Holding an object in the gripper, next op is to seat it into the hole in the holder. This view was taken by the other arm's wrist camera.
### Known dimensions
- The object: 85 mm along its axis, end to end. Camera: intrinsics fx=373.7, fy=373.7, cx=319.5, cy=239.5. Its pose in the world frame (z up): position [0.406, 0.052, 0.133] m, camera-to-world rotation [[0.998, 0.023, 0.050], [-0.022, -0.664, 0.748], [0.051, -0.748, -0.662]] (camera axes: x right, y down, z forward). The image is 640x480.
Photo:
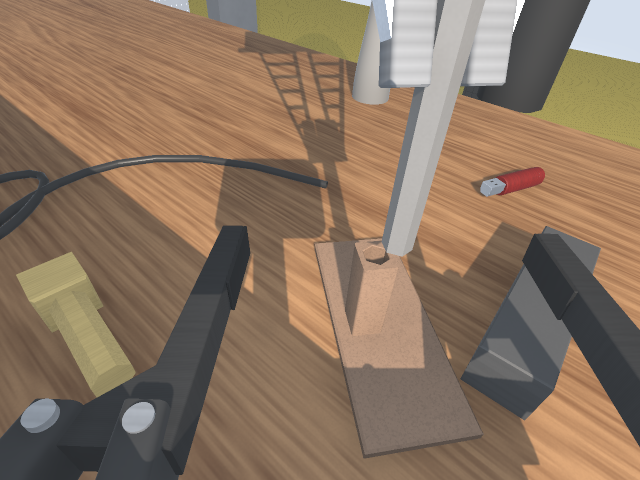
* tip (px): (396, 245)
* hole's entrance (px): (376, 254)
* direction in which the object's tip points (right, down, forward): [-0.05, 0.75, 0.66]
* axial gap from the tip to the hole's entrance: 17 mm
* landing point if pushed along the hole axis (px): (387, 283)
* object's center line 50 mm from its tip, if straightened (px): (442, 65)

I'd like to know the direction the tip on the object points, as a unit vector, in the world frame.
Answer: [0.00, 0.00, -1.00]

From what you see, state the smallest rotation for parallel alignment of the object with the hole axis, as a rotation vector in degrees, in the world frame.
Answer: [0, 0, 0]

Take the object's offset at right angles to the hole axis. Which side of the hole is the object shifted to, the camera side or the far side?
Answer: The camera side, 12 mm.

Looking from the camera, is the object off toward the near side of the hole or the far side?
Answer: Near side

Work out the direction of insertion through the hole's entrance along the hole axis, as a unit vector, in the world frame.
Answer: [0.00, 0.00, -1.00]

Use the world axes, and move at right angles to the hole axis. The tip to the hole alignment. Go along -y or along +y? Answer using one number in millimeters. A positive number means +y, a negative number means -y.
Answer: 14
